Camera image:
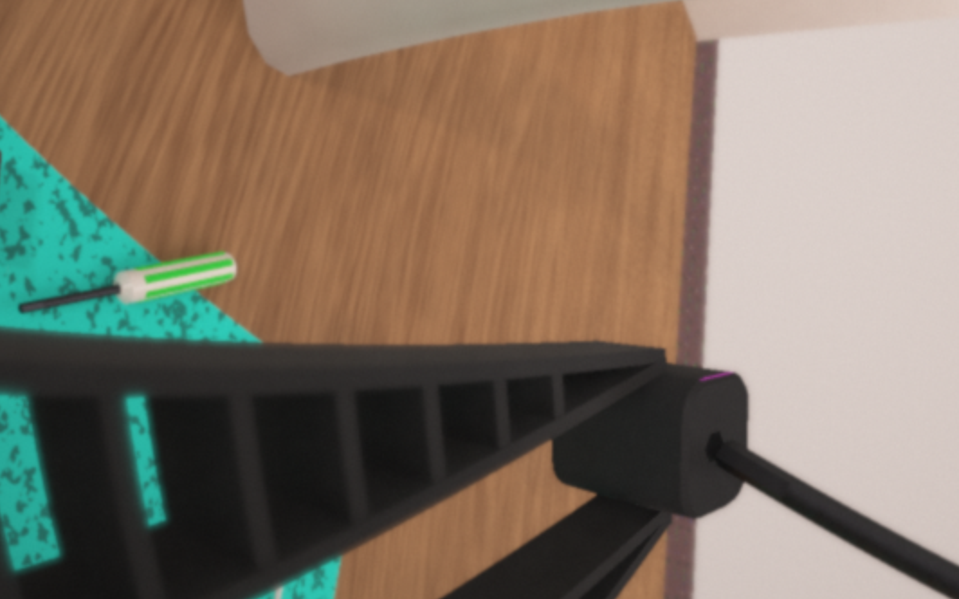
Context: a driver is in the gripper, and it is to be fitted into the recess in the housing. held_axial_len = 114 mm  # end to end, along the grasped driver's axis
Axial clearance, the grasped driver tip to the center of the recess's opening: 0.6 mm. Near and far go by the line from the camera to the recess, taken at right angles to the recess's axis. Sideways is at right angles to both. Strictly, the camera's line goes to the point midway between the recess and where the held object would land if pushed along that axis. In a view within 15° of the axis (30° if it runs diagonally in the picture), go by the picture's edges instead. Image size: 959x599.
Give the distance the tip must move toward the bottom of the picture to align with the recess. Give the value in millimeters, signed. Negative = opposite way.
0

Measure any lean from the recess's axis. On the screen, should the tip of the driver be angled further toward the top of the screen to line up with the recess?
No

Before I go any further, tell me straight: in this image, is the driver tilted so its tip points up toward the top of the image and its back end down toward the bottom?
Yes
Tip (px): (723, 451)
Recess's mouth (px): (714, 446)
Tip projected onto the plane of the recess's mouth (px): (718, 450)
